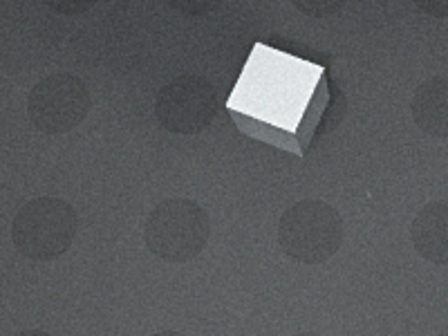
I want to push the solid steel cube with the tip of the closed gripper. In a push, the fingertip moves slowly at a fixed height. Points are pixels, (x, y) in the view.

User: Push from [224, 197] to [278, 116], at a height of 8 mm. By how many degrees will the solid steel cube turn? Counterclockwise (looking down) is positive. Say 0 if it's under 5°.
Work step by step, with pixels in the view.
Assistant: In the view, it goes mostly up.
The center of mass is at [280, 101]. Projected to the push's height, it's at [282, 107].
The push's line passes through the center of mass.
Pushing up, through the center of mass, slides it with almost no turn.
Answer: 0
